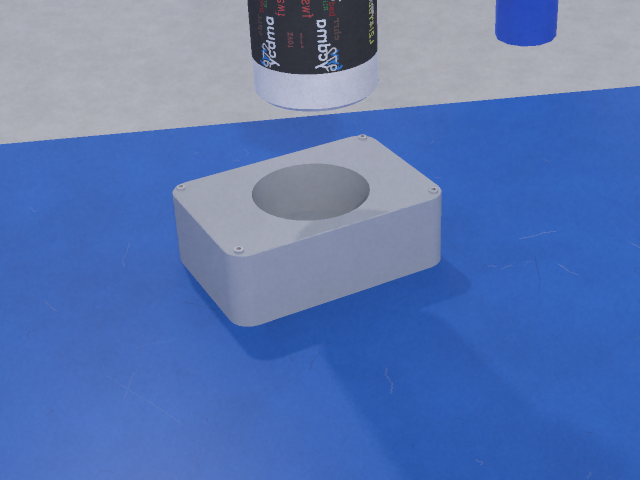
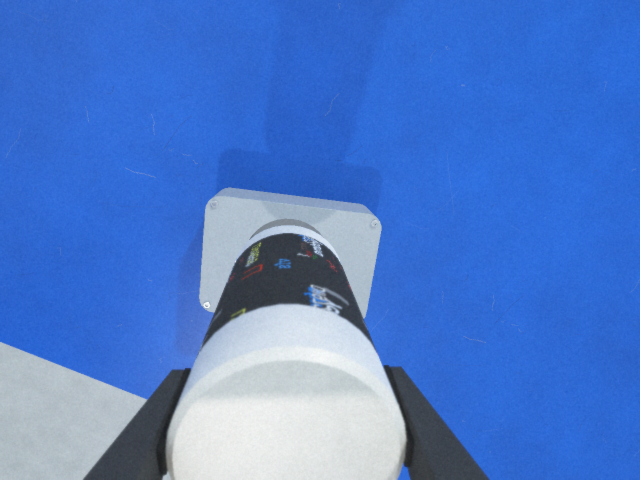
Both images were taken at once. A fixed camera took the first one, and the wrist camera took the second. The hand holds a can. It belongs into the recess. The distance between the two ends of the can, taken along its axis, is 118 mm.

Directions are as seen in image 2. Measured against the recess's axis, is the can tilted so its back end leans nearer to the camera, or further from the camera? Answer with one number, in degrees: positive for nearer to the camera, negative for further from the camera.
0
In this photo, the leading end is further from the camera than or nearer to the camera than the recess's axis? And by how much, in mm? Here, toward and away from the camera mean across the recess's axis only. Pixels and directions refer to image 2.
nearer, 9.9 mm
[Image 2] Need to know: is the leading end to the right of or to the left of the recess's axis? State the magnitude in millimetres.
right, 0.5 mm
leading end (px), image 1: [316, 87]
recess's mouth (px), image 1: [310, 190]
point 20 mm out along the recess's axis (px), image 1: [308, 153]
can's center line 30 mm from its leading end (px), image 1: [313, 22]
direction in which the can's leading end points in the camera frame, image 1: [0.04, 0.85, 0.52]
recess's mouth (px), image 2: [287, 261]
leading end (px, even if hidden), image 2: [288, 277]
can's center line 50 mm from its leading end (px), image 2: [288, 322]
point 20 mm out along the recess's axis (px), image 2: [287, 271]
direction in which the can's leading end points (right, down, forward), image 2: [-0.08, -0.26, 0.96]
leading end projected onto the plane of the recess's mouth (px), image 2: [288, 246]
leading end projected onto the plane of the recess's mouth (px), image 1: [321, 199]
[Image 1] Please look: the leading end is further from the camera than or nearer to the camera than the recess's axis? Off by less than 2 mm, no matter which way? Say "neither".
nearer
